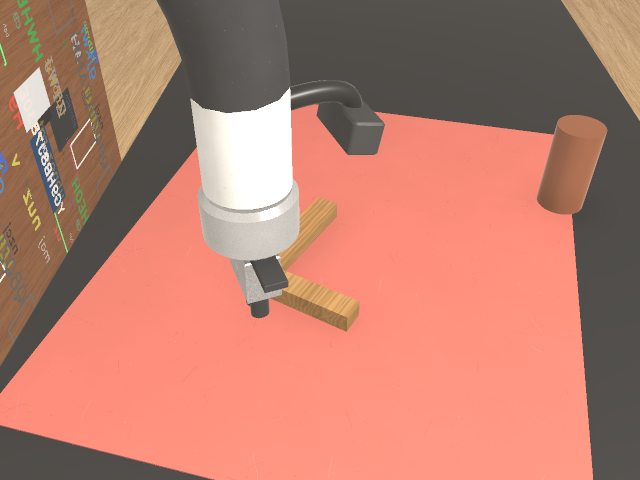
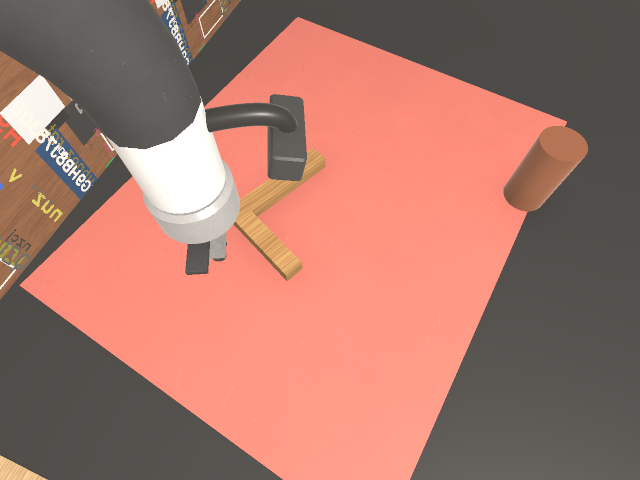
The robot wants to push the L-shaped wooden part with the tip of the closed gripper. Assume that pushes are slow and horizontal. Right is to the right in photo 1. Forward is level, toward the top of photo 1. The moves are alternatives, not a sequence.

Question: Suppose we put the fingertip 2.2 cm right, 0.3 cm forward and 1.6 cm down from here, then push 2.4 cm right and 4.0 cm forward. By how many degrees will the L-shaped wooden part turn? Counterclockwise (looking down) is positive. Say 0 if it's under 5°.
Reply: 16

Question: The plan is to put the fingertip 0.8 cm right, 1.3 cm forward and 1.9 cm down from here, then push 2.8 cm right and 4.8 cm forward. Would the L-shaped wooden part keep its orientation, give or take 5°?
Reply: No.

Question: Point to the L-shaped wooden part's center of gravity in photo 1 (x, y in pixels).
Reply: (299, 262)
